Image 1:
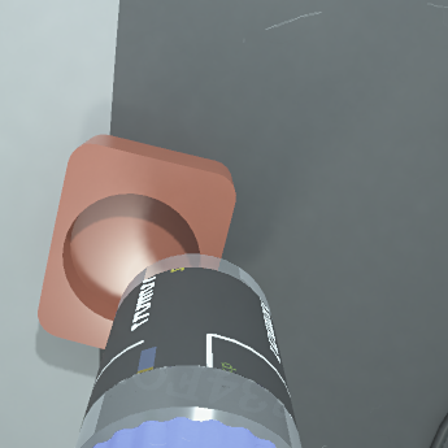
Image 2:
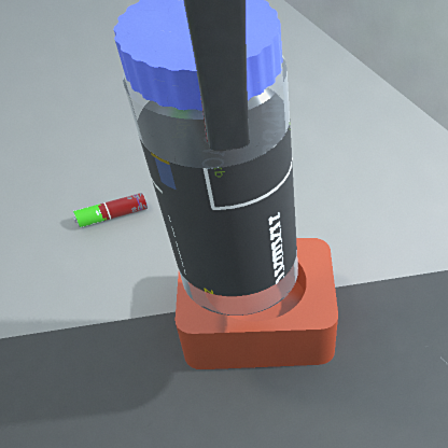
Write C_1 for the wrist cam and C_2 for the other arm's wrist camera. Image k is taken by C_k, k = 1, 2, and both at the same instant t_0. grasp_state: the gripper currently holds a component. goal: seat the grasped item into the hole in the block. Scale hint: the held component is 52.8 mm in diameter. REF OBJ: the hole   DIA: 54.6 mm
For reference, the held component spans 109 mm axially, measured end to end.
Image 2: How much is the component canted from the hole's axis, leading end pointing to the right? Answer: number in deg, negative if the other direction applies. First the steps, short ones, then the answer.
Leading end at (240,273)
50 mm back along its center line: (225,184)
If it were straight, that would be at (231,183)
The difference has a component of 5.8 px to the left
At about 2.6 px/mm, that's 5.8 / 2.6 = 2.2 mm
Its rear end leans asin(2.2 / 50) = 3° that way, so its leading end points to the right
Answer: 3
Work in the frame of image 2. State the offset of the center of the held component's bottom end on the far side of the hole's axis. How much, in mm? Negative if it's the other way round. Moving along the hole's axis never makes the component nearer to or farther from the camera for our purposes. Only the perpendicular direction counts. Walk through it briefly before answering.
Image 2: leading end at (240,273), hole at (255,281)
Image 1: leading end at (193,322), hole at (130,261)
Let g be the gap along the axis, d the offset away from image 2's camera, and s the offset to the right in image 2
s ≈ -6.8 mm
In image 2 it looks 3.9 mm out along the axis: 0.68 g + 0.73 d + 0.01 s = 3.9
In image 1 it looks 27.3 mm across the axis (right is positive): -0.99 d - 0.16 s = 27.3
Solving: g = 34.3 mm, d = -26.5 mm
Answer: -26.5
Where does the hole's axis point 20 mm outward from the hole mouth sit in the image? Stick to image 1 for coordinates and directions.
(125,277)
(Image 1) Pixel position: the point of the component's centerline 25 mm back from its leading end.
(192,356)
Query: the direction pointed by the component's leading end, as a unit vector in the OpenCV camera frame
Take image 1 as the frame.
[0.00, -0.05, 1.00]
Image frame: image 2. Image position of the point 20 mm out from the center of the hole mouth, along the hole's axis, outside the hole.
(253,254)
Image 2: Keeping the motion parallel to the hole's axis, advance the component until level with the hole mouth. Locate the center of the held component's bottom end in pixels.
(245,321)
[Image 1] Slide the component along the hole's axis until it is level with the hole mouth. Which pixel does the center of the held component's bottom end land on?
(194,289)
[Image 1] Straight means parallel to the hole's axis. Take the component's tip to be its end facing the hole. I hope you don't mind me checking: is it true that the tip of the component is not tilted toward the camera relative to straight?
No
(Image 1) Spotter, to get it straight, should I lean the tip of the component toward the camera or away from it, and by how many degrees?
Away from the camera, 3°
